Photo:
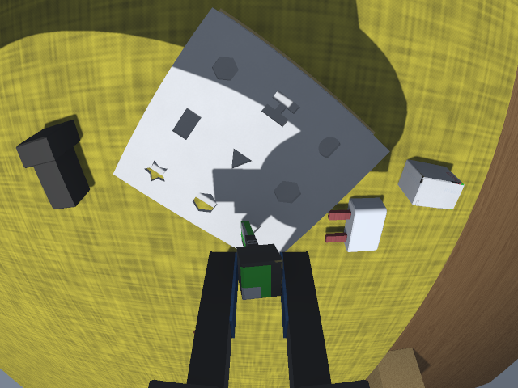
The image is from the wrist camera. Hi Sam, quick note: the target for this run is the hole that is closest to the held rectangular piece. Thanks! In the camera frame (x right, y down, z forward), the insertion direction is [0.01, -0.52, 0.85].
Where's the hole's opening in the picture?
(250, 230)
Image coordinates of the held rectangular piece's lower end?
(245, 230)
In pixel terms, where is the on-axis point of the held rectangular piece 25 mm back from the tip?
(250, 246)
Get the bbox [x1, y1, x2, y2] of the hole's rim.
[240, 221, 261, 239]
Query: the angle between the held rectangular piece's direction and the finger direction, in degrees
20
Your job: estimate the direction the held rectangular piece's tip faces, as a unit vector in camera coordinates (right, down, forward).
[-0.16, -0.21, 0.96]
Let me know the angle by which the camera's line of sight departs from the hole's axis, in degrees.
39
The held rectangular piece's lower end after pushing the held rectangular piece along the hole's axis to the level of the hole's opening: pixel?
(245, 227)
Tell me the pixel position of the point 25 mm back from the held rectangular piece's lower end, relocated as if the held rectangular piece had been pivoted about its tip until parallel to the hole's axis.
(242, 258)
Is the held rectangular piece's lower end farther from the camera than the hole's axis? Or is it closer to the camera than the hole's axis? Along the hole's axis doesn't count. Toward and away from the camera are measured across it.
closer
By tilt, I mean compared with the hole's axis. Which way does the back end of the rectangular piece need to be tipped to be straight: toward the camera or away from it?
The back end needs to be tipped away from the camera.
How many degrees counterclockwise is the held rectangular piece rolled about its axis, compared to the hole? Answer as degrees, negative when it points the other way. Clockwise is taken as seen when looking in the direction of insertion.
37
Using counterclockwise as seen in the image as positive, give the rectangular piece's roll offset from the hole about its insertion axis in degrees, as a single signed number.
37
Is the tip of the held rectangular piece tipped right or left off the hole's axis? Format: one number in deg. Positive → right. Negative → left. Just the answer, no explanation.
-8
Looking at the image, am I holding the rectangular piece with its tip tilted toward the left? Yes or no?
Yes
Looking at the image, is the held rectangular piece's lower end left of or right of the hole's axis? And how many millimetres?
3.5 mm left
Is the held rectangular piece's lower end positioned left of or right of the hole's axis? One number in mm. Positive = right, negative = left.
-3.5
